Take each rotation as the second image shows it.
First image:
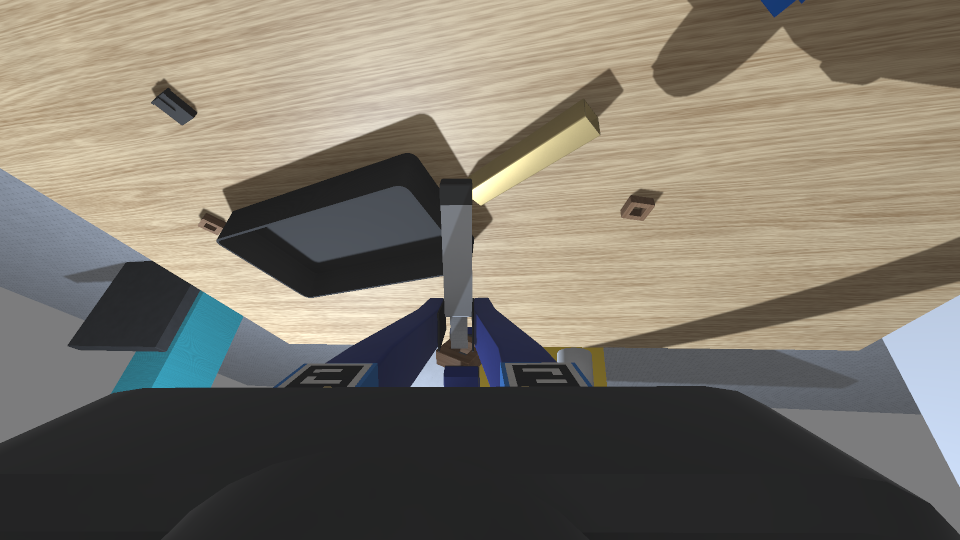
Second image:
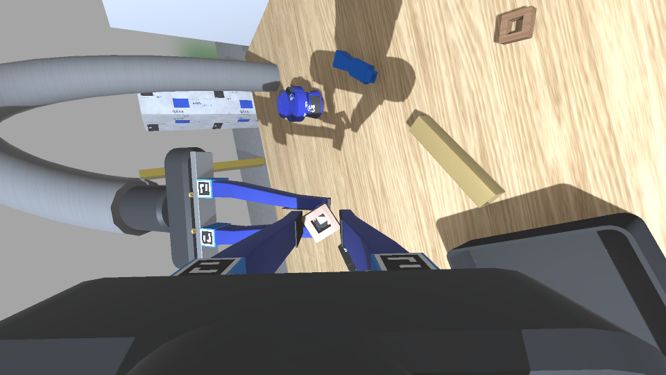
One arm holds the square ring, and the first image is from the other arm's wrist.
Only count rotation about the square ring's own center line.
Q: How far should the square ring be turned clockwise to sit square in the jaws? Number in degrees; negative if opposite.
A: 30.7
